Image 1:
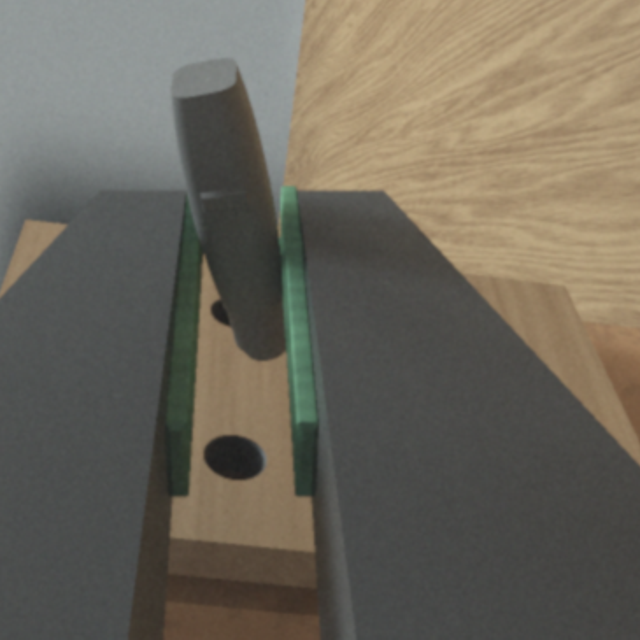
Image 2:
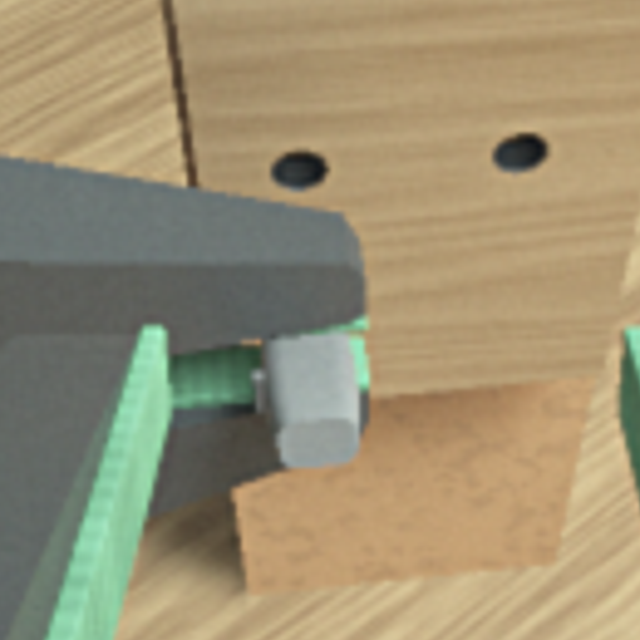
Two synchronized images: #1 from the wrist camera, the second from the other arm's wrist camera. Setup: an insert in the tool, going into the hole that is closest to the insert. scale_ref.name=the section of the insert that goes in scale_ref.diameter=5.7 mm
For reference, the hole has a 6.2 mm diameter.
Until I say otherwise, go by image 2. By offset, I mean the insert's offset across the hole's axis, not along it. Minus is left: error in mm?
-2 mm

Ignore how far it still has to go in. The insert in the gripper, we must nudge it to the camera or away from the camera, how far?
To the camera, 1 mm.

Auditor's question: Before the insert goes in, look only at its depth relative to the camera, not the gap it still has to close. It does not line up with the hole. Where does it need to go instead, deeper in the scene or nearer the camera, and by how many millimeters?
Nearer the camera, 1 mm

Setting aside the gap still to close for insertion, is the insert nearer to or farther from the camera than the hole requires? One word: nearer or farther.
farther

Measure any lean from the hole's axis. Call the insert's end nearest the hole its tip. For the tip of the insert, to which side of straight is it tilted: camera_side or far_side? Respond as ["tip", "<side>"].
["tip", "far_side"]

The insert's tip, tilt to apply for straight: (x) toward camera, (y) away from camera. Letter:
x
